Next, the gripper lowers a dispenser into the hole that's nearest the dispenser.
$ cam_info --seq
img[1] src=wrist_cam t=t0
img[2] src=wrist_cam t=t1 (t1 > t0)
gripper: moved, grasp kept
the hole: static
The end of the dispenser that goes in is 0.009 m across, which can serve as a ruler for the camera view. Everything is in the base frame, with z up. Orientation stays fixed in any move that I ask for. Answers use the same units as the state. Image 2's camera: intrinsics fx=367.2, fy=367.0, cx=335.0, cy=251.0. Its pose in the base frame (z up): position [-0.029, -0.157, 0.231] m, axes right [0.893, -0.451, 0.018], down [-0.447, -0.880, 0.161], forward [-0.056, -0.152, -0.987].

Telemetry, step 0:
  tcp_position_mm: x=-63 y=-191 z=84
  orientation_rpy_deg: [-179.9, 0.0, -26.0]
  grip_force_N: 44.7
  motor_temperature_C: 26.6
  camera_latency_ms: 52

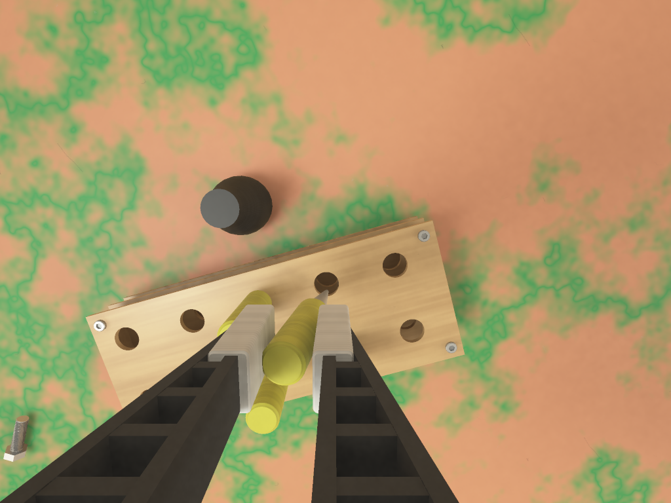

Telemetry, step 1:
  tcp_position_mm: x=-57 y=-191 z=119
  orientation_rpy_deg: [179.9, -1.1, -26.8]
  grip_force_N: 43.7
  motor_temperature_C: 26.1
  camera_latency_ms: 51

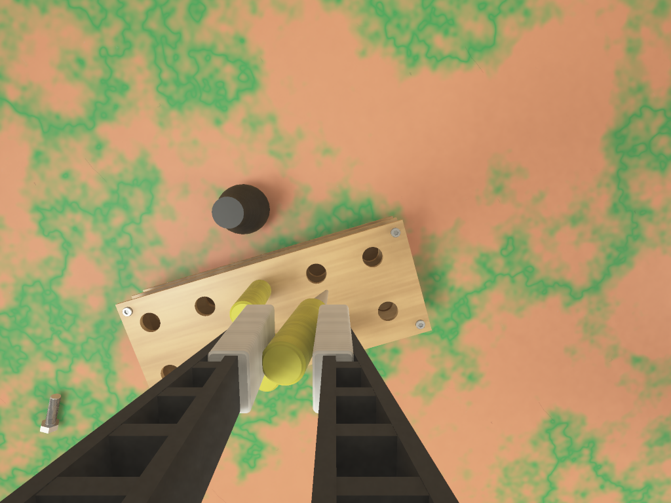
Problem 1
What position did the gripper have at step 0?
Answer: x=-63 y=-191 z=84

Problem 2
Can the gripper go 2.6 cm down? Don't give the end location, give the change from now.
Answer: x=0 y=0 z=-26
